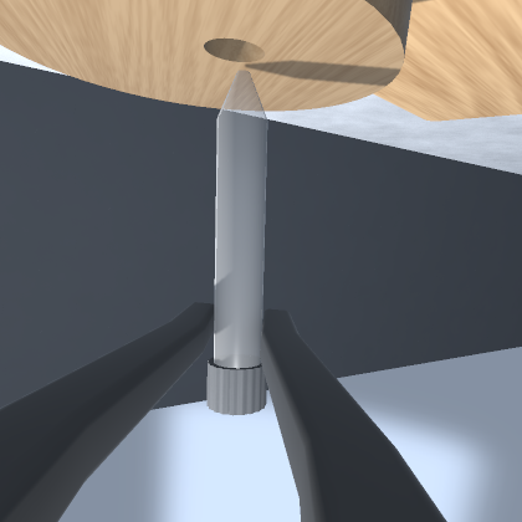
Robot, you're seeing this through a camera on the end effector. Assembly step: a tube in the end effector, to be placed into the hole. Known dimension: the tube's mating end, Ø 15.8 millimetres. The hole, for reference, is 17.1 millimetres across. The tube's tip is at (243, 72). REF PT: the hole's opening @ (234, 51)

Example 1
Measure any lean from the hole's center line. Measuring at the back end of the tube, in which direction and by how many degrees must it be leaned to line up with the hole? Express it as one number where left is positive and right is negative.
+2.9°
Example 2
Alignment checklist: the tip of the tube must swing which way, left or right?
right
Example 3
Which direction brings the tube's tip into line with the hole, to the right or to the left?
left
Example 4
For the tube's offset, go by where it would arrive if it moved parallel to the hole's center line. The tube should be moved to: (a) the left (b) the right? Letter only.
a
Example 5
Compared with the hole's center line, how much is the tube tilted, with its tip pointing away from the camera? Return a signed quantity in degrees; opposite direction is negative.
6.8
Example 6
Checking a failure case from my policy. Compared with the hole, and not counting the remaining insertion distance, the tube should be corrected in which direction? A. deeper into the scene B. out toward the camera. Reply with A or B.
B
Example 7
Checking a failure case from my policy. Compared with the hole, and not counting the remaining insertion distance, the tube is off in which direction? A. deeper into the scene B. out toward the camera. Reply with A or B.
A
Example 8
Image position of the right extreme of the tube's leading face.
(249, 73)
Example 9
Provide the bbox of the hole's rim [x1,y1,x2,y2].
[203, 38, 264, 62]
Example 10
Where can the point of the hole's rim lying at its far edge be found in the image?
(234, 61)
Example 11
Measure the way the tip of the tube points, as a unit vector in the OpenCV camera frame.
[0.03, -1.00, -0.09]
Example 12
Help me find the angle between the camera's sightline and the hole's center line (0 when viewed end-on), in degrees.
71.4
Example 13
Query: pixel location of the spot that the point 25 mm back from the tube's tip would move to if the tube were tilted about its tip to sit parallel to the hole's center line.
(237, 157)
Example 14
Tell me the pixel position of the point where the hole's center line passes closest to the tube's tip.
(234, 59)
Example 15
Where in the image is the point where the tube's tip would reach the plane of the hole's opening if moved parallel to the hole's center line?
(244, 65)
